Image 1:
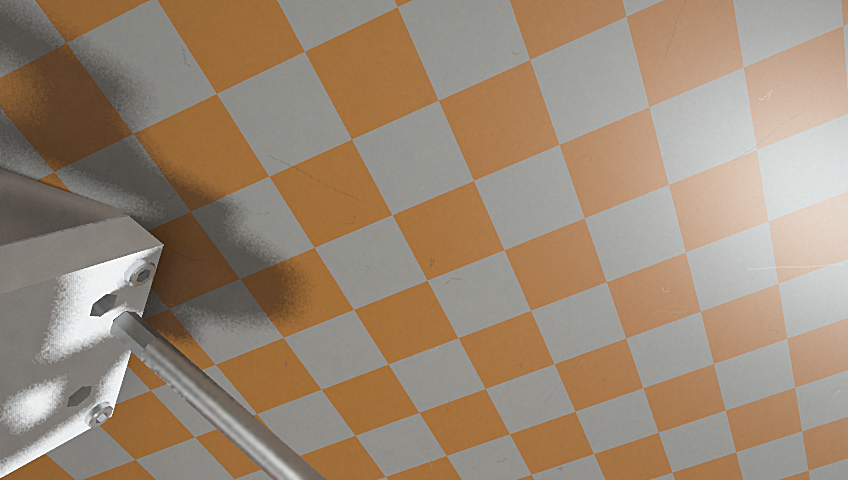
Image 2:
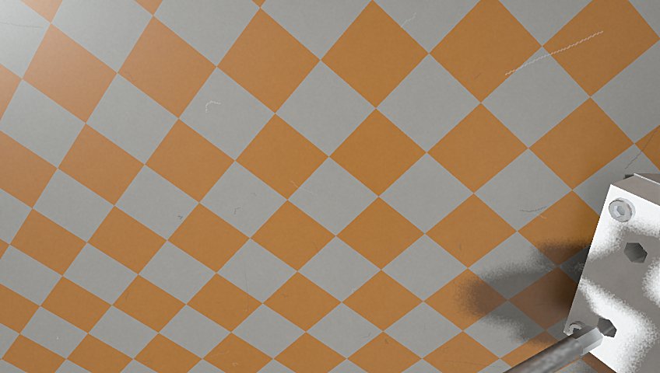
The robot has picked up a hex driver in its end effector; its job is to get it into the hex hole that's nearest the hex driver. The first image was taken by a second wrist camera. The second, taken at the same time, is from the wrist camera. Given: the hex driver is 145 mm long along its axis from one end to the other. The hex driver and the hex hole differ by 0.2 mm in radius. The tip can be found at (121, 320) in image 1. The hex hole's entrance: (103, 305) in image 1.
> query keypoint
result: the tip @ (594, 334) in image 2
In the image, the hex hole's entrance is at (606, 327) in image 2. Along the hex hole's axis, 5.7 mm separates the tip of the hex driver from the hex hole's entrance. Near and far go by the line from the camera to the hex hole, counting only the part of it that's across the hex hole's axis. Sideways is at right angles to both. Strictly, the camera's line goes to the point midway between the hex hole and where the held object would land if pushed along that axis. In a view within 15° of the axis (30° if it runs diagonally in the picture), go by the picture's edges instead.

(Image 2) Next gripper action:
It's lined up and straight, so slide it straight in.
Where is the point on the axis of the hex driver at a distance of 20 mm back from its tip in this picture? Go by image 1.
(186, 378)
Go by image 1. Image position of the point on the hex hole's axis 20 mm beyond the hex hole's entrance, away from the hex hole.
(166, 361)
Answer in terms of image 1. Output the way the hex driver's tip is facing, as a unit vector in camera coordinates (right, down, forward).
[-0.79, -0.56, 0.25]
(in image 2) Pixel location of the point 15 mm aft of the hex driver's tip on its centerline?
(562, 353)
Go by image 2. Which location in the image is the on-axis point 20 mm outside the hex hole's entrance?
(563, 352)
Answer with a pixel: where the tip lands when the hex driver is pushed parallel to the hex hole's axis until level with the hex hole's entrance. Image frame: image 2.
(606, 327)
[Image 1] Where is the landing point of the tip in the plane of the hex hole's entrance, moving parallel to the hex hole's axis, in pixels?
(103, 305)
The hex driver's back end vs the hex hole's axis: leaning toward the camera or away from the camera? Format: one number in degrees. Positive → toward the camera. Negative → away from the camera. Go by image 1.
0.0
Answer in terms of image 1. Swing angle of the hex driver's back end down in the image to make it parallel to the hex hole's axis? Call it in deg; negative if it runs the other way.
0.1
